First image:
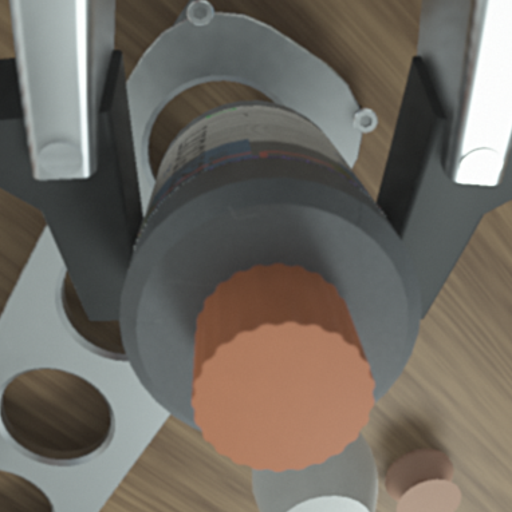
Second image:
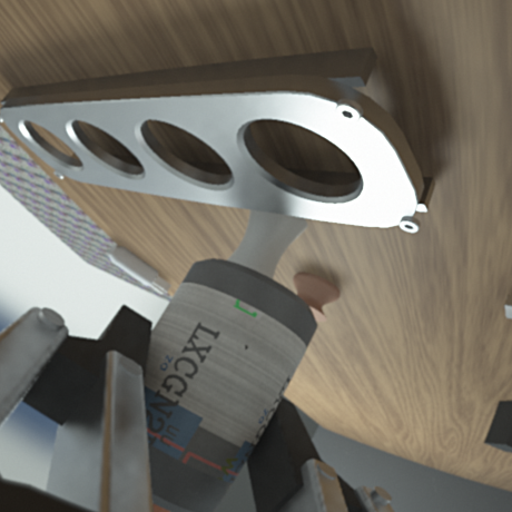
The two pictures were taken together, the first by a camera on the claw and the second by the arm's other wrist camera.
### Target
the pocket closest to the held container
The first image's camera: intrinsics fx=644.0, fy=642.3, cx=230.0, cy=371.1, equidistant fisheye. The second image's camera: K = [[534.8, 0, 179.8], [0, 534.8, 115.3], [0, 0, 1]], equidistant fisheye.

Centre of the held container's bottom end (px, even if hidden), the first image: (251, 189)
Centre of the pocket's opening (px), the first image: (221, 153)
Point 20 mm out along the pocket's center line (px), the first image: (223, 178)
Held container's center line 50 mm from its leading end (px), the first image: (272, 327)
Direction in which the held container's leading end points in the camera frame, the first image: [-0.02, -0.55, 0.84]
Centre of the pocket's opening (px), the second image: (298, 164)
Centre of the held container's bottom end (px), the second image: (257, 291)
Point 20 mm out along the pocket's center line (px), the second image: (265, 229)
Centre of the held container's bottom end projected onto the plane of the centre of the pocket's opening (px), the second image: (317, 171)
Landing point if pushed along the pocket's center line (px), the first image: (241, 142)
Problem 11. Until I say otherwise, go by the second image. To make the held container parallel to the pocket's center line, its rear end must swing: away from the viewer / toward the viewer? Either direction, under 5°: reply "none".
none
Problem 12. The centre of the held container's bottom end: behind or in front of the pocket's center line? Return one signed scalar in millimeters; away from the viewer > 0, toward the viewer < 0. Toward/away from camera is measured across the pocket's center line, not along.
-1.1
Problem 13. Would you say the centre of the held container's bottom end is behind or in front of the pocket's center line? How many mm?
In front, 1.1 mm
